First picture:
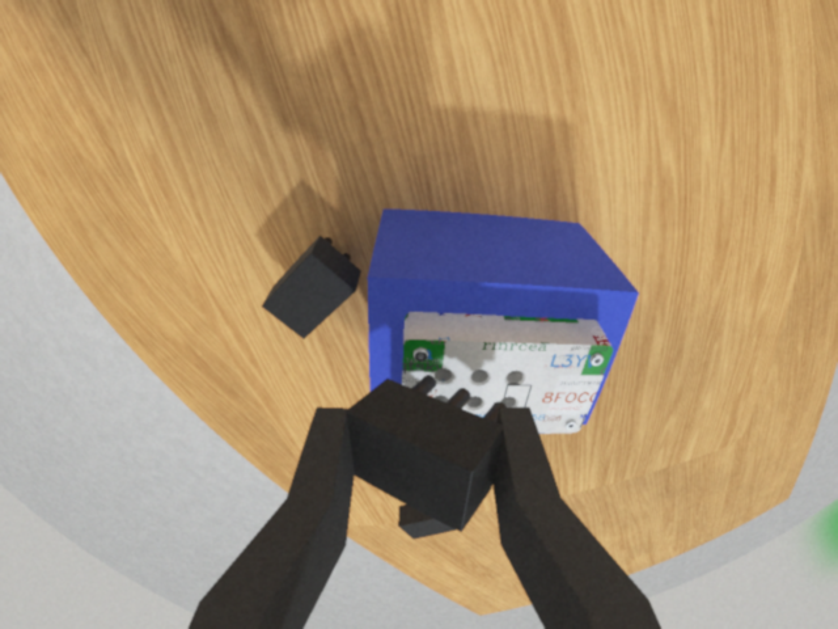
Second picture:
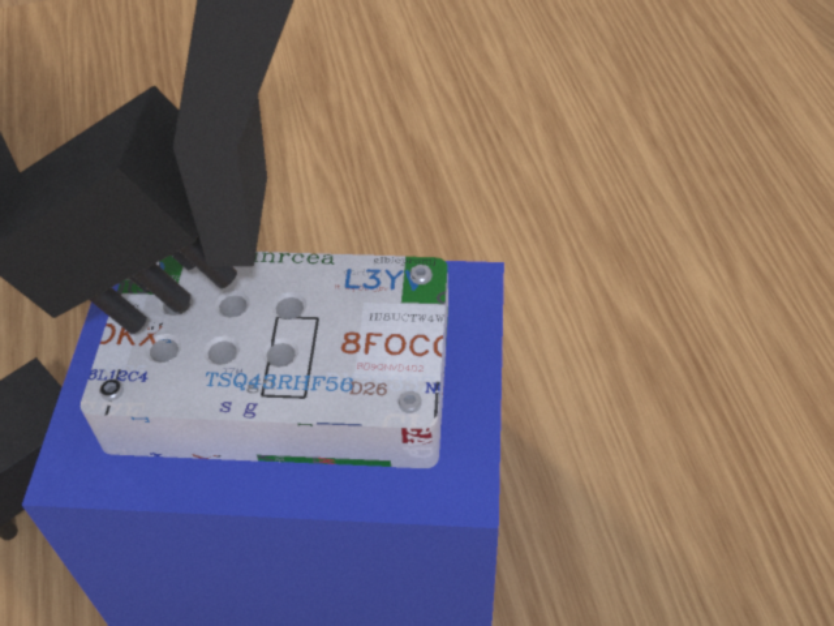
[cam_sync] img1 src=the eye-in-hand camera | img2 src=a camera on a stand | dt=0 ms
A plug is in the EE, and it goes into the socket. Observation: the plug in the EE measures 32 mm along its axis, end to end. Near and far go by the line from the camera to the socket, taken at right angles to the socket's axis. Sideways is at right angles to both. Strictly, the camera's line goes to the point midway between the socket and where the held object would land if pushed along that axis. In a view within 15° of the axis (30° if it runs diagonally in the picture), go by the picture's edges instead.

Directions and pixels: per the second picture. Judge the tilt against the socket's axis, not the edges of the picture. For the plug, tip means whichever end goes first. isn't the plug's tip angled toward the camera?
yes
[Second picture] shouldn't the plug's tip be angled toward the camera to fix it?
no
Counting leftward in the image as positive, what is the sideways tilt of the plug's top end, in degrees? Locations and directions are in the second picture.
27°
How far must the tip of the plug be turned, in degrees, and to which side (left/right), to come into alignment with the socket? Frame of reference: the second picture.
27 degrees, left
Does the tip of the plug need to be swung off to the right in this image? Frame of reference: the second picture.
No.
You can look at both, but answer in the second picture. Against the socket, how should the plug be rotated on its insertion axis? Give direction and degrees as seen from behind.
Clockwise 3°
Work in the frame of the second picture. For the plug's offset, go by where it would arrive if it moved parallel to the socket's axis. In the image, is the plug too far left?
Yes
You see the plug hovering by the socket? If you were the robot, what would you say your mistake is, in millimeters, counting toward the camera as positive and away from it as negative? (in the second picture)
-5 mm
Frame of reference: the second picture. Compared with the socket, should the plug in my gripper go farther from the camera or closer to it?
It should go closer to the camera.
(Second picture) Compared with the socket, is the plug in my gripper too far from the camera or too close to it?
It's too far from the camera.
